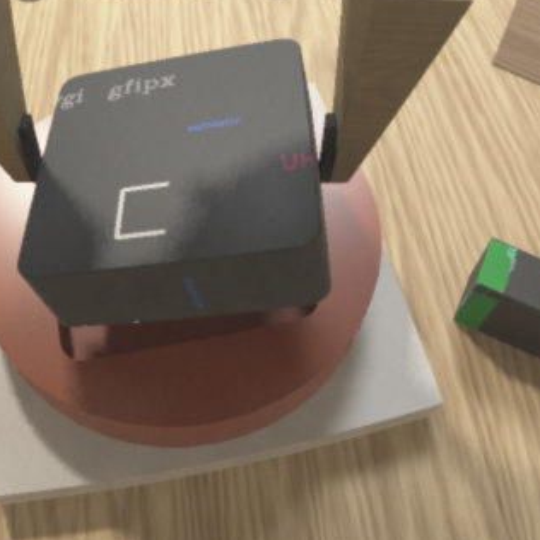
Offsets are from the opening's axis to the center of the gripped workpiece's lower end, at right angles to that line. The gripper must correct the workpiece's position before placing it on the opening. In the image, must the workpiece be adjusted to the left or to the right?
To the left
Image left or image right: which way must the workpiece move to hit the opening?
Image left
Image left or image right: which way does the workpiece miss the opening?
Image right
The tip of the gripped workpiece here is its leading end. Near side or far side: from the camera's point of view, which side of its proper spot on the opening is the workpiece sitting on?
Near side
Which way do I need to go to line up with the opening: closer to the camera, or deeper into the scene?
Deeper into the scene.
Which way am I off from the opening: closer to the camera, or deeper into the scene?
Closer to the camera.
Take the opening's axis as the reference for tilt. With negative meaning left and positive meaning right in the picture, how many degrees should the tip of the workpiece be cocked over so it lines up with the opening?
-12°
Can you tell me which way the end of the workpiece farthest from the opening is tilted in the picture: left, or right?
Left
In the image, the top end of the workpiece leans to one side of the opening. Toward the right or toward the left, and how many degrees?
Toward the left, 12°
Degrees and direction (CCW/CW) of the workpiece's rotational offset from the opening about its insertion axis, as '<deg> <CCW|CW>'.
13 CW
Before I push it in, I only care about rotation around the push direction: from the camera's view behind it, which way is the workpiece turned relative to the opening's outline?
Clockwise
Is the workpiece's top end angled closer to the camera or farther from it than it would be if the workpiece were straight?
It's angled farther from the camera.
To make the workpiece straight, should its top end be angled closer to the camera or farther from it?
It should be angled closer to the camera.
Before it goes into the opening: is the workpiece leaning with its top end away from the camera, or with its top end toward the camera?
away
